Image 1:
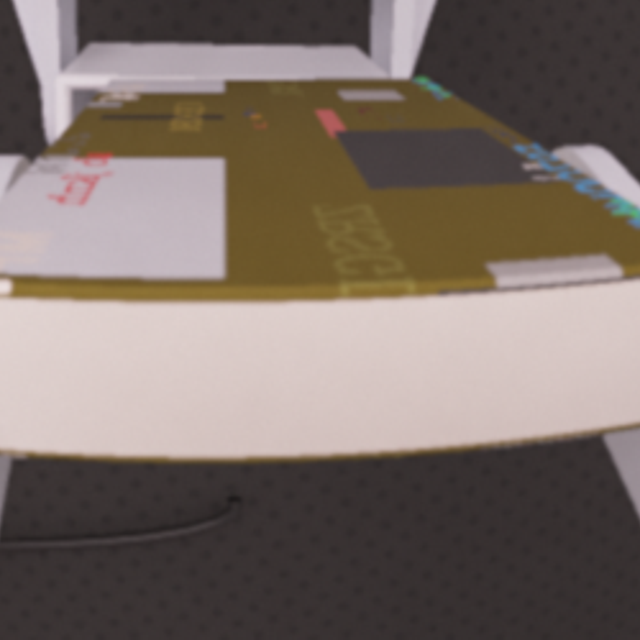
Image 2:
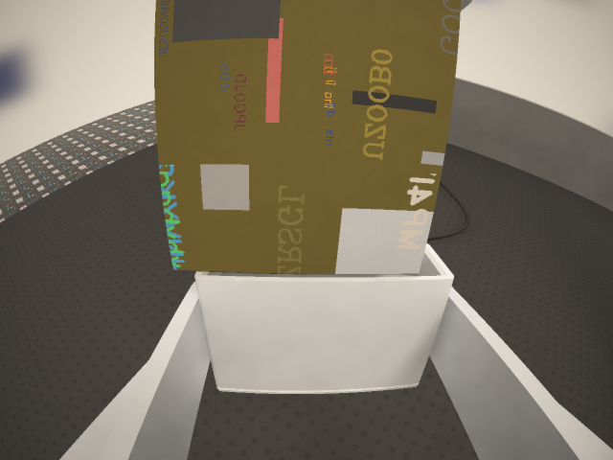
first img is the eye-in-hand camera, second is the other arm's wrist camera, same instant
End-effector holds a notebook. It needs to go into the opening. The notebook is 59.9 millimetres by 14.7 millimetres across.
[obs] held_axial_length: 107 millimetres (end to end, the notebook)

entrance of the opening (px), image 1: (227, 132)
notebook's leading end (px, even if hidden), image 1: (269, 116)
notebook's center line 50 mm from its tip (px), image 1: (288, 183)
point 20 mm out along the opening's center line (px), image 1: (229, 160)
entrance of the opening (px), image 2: (326, 259)
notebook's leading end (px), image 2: (297, 259)
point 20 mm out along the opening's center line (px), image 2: (331, 187)
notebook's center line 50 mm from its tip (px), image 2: (307, 48)
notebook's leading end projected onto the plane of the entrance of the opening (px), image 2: (297, 266)
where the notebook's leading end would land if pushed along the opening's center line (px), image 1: (268, 114)
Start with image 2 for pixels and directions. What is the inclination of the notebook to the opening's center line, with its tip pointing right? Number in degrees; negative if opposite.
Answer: -1.3
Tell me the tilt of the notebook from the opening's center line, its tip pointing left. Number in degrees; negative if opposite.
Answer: 1.3
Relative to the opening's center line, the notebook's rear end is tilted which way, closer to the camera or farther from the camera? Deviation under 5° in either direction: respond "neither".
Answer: neither
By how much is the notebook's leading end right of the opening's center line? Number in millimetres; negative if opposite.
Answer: -8
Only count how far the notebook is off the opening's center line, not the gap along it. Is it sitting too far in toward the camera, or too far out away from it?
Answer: Too far in toward the camera
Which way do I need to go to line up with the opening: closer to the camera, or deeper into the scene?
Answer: Deeper into the scene.
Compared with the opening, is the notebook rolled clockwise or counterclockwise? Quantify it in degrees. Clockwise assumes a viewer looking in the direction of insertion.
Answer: counterclockwise, 1.1°
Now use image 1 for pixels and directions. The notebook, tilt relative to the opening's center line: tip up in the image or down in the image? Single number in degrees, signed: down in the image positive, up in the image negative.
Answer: 2.5
